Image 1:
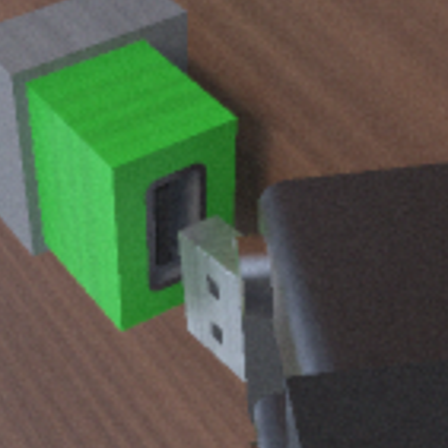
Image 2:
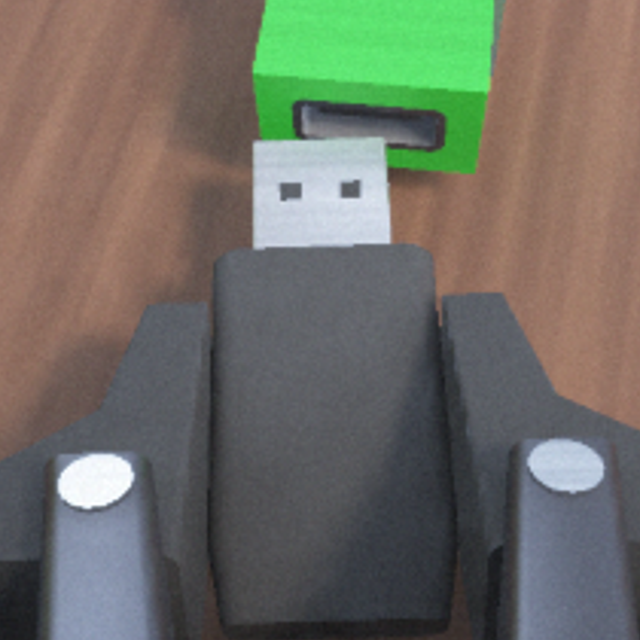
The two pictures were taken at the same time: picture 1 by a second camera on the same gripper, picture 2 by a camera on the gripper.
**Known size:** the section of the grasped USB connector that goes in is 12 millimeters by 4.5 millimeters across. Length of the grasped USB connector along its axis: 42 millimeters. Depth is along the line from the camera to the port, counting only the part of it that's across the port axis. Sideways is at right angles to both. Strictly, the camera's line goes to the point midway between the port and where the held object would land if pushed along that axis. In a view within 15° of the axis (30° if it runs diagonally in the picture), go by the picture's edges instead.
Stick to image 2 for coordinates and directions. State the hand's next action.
Tilt the grasped USB connector's back end 9° left, pivoting on its tip. Move the grasped USB connector 4.2 mm right and 1.5 mm closer to the camera. Then slide it straight in.
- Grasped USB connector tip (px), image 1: (201, 273)
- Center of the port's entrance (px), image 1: (176, 229)
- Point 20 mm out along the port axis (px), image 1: (308, 360)
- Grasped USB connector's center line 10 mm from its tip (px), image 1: (262, 324)
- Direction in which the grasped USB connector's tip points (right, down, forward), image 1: [-0.51, -0.43, 0.74]
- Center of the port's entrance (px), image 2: (368, 125)
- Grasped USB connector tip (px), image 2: (319, 151)
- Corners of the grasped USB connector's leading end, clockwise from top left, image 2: (252, 139), (384, 135), (383, 162), (255, 167)
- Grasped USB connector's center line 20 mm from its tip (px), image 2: (326, 349)
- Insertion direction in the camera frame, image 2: [0.13, -0.86, 0.50]
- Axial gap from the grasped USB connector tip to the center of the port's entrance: 2.6 mm
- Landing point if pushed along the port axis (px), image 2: (322, 128)
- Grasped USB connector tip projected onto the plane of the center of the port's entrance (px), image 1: (186, 258)
